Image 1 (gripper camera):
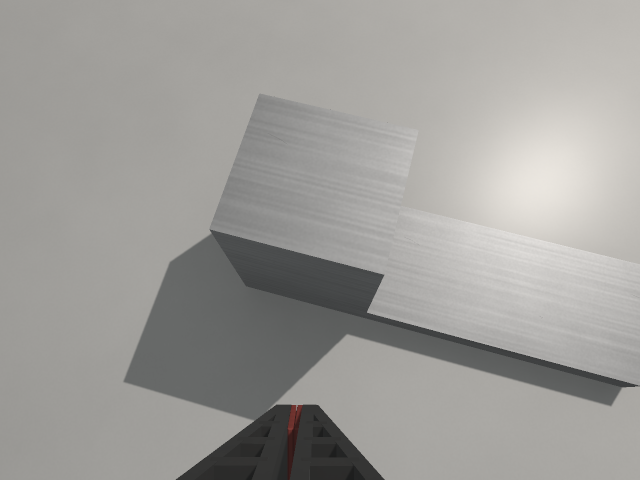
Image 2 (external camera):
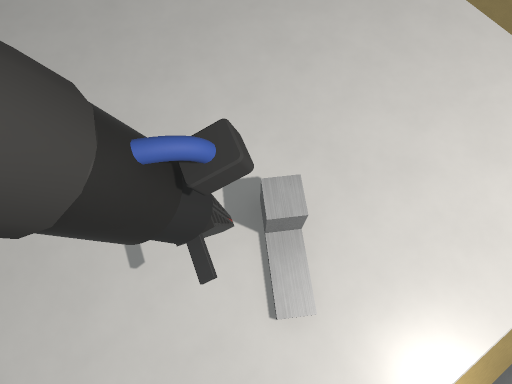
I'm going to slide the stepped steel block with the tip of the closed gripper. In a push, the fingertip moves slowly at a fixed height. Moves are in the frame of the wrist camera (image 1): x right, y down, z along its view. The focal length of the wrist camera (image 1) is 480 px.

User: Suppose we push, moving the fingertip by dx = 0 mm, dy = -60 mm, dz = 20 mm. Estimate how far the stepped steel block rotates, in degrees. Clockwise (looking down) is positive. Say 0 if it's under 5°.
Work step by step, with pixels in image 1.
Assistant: The push goes from (297, 429) to (301, 224).
In image 1, it goes mostly up.
The center of mass is at (371, 241).
The push's line passes left of the center of mass.
Pushing up, left of the center of mass, turns it clockwise.
Answer: 23

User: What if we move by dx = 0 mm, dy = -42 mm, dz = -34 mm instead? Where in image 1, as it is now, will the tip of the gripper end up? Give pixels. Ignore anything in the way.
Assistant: (289, 296)

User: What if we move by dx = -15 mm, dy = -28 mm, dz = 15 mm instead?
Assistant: (252, 322)

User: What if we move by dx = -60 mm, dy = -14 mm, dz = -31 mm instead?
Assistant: (21, 420)
